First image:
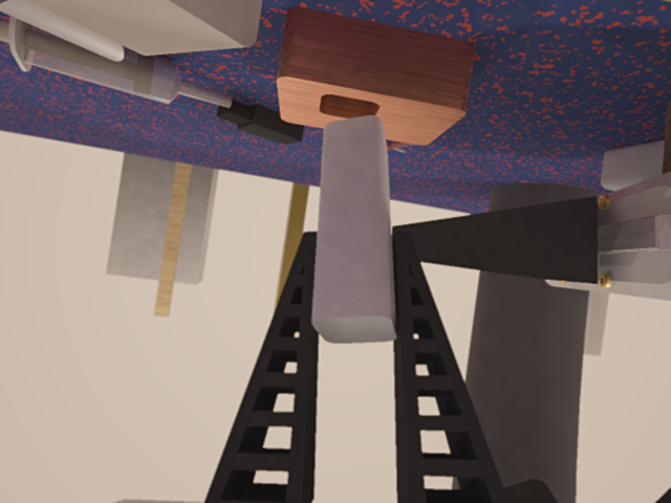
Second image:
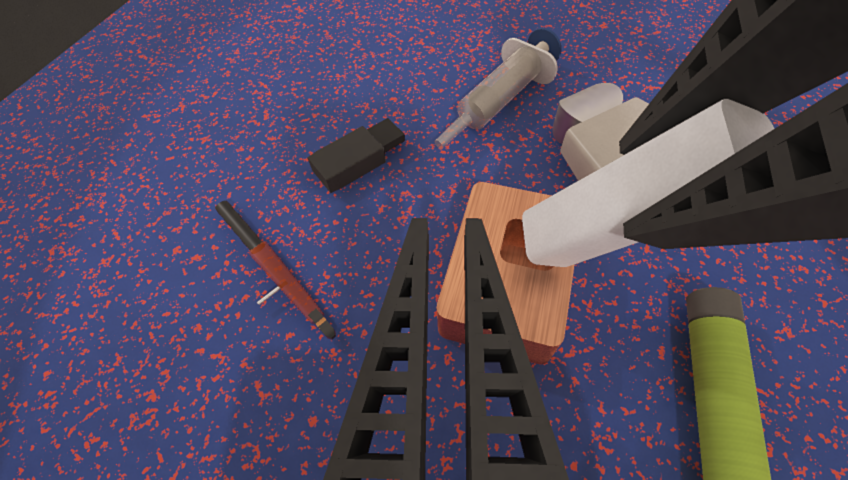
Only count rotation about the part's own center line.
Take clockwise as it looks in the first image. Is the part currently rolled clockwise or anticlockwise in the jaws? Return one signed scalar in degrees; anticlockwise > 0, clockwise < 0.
11
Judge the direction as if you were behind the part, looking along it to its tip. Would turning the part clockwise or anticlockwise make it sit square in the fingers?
clockwise
